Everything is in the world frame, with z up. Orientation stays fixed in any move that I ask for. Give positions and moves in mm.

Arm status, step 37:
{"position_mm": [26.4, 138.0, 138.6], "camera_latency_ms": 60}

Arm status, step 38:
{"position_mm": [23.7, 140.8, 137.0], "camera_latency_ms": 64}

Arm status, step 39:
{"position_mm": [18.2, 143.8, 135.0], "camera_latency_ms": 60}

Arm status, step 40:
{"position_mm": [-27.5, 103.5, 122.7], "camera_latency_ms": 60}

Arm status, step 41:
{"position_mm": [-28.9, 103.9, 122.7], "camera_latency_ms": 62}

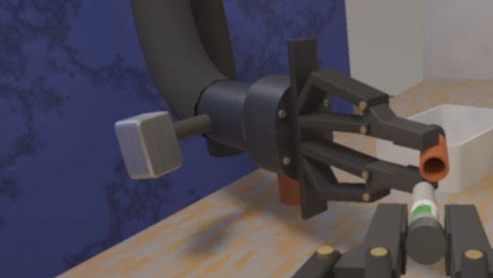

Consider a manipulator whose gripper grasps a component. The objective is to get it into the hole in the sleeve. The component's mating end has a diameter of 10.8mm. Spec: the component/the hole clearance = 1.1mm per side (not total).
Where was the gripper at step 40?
[-27.5, 103.5, 122.7]
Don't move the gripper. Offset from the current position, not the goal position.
[0.0, 0.0, 0.0]
